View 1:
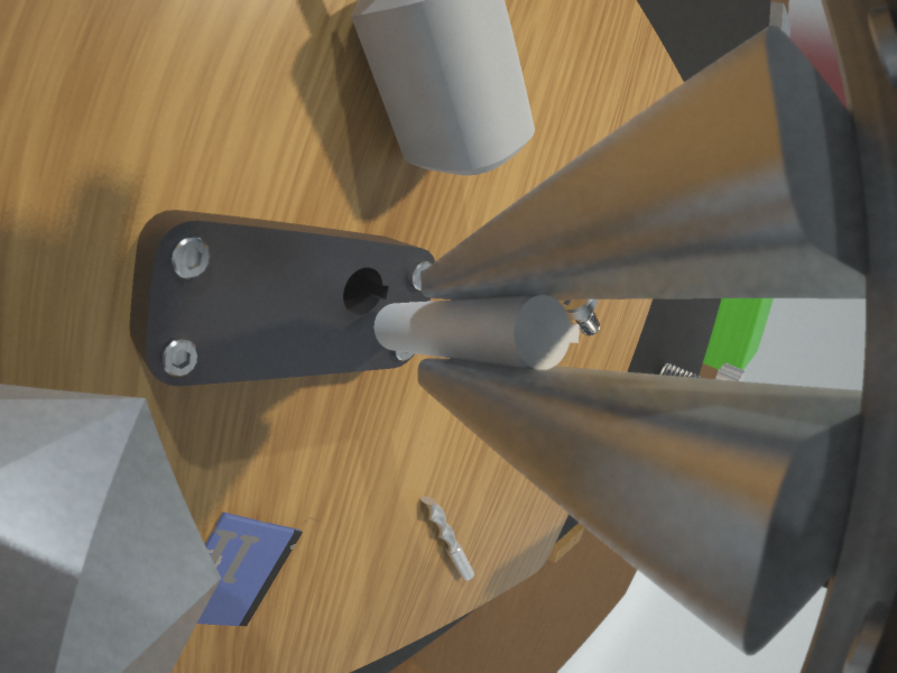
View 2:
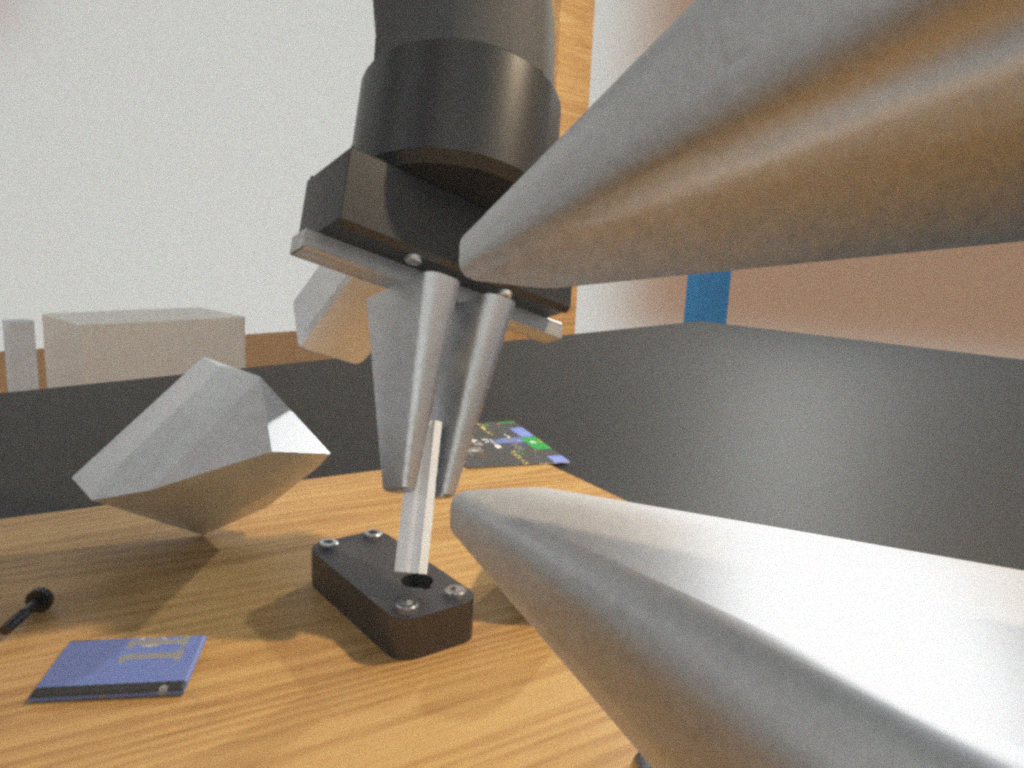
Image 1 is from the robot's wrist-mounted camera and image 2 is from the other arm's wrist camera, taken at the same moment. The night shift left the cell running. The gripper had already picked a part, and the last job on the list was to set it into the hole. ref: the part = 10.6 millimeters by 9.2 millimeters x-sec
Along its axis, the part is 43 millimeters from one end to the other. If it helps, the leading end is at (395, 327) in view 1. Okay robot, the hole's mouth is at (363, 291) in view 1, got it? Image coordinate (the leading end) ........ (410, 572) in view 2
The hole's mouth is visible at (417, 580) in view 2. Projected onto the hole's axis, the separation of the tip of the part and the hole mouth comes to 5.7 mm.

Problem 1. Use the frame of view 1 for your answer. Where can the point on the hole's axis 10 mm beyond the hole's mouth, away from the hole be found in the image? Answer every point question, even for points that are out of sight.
(396, 306)
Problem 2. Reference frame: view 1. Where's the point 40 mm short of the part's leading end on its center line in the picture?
(526, 331)
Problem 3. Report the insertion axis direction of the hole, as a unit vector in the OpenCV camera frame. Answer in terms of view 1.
[-0.72, -0.33, 0.61]
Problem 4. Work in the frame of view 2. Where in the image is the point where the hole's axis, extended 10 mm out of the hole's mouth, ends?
(417, 548)
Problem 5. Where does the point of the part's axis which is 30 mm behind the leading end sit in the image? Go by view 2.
(422, 467)
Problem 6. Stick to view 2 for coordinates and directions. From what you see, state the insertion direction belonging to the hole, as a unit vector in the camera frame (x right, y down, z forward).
[-0.04, 0.98, 0.20]
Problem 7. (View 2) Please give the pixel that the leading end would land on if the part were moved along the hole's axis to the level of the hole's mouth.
(410, 591)
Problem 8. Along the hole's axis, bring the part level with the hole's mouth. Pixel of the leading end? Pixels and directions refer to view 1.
(377, 317)
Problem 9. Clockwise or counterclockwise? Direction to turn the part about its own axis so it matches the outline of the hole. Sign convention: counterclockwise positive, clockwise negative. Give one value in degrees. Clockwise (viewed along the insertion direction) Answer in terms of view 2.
-1
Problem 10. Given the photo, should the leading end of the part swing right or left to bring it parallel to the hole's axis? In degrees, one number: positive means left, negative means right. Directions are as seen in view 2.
-5
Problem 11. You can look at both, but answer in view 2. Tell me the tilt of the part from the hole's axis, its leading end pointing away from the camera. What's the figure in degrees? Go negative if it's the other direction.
-25
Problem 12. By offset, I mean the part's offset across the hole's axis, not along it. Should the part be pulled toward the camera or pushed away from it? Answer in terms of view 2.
pushed
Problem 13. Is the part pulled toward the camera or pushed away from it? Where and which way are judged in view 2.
pulled
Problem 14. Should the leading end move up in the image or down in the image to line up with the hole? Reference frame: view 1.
Up
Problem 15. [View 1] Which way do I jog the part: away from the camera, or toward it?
toward
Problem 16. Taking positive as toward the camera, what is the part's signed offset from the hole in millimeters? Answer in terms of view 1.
-6.5 mm
